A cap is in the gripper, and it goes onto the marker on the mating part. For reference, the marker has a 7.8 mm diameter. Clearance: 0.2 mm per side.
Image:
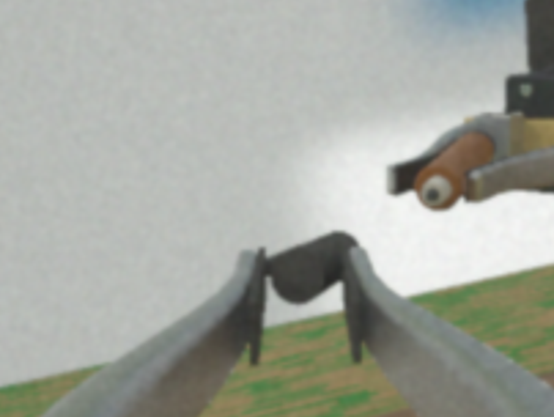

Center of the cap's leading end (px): (339, 253)
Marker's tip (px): (429, 198)
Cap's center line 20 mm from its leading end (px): (312, 268)
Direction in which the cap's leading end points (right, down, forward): [0.31, -0.06, 0.95]
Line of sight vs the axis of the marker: 16°
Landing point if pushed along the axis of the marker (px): (402, 197)
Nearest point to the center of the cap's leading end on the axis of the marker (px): (374, 255)

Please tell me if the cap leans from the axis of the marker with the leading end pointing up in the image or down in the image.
Down

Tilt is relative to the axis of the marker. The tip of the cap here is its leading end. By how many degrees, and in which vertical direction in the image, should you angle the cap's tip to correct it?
7° up

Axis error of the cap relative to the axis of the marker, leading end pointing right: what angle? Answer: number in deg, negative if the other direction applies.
-1

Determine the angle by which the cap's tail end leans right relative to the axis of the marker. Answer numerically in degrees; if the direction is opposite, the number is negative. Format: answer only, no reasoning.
1
